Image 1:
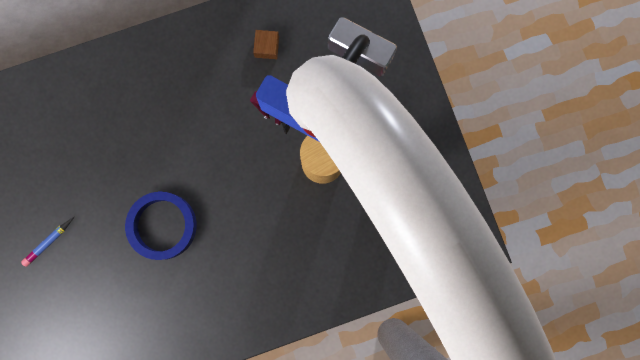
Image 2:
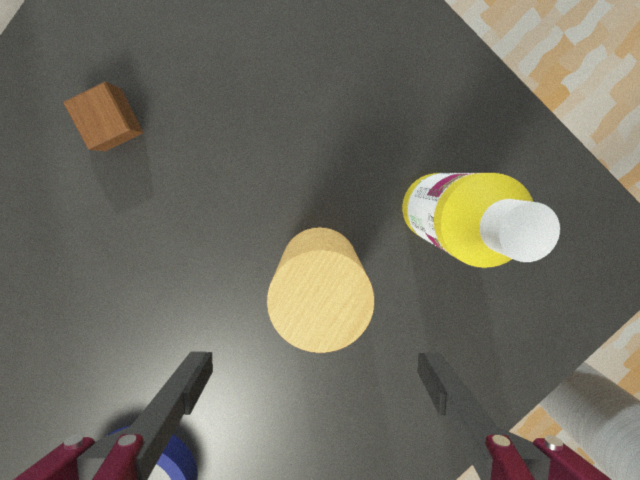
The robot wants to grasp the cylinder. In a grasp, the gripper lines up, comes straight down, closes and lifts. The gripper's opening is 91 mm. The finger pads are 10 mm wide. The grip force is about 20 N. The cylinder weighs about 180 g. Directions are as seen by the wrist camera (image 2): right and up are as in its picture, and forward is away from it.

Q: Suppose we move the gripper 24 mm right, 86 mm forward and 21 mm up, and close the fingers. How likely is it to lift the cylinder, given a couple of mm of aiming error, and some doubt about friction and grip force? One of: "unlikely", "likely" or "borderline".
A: unlikely

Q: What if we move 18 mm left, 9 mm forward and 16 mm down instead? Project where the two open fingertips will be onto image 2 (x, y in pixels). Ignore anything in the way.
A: [179, 389] and [374, 389]

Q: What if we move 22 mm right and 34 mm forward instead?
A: [271, 341] and [441, 341]
